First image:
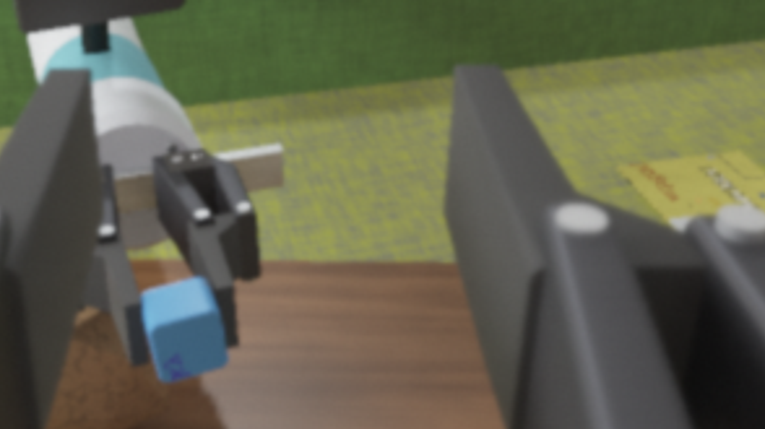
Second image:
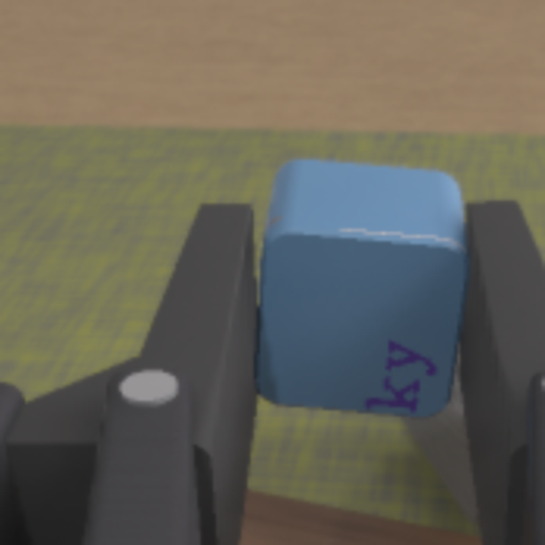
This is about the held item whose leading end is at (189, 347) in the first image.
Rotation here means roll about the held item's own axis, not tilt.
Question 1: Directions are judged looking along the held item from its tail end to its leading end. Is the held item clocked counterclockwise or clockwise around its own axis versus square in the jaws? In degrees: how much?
Clockwise, 6°
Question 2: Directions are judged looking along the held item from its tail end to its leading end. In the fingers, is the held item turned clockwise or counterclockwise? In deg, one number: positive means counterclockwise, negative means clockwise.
-6
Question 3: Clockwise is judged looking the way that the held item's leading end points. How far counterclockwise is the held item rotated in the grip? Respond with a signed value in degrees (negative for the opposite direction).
-6
